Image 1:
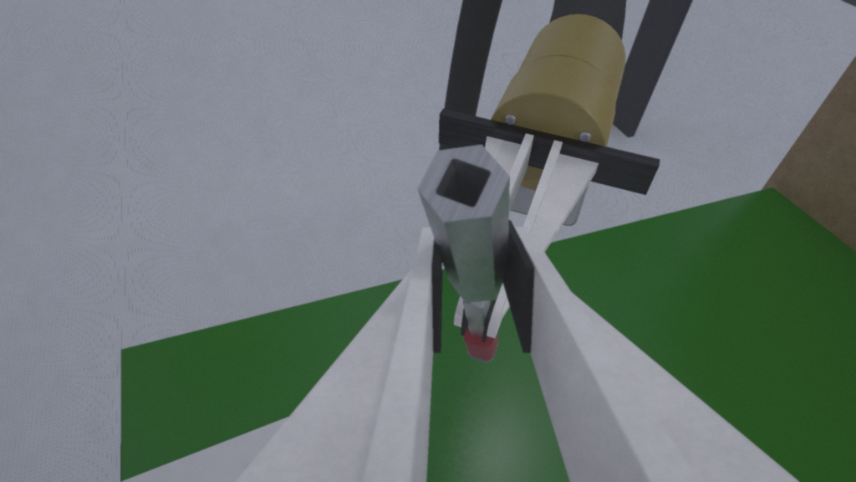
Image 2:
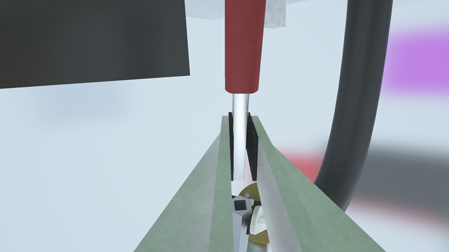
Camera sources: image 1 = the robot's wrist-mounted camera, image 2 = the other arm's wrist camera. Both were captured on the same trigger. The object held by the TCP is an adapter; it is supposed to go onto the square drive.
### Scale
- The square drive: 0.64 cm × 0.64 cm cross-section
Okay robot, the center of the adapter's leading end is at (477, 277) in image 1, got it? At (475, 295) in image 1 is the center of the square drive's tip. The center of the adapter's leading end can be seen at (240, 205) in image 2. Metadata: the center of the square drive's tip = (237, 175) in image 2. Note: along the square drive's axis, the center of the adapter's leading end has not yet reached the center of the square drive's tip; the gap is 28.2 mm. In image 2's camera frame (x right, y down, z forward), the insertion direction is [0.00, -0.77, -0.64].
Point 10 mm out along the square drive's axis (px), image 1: (474, 285)
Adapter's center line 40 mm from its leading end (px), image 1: (466, 206)
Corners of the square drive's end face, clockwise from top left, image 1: (469, 283), (487, 289), (481, 306), (463, 300)
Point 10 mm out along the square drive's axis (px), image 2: (236, 188)
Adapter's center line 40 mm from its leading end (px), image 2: (237, 240)
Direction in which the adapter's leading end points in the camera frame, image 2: [0.01, -0.77, -0.64]
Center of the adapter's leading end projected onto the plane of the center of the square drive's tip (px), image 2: (242, 171)
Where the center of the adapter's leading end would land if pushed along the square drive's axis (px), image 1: (480, 305)

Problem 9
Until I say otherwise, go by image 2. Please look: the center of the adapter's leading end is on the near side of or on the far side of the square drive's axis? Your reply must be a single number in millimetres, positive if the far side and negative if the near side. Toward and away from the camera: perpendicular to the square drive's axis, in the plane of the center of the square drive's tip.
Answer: 2.7

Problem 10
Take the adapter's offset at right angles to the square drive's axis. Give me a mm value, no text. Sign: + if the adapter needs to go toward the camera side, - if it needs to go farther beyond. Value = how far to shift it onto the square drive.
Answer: 2.7

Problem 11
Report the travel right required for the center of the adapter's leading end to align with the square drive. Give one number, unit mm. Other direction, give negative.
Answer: -2.3

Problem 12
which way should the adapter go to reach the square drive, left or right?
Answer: left

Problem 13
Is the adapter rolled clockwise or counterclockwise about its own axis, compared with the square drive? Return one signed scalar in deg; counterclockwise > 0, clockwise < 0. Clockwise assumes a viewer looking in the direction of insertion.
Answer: -6
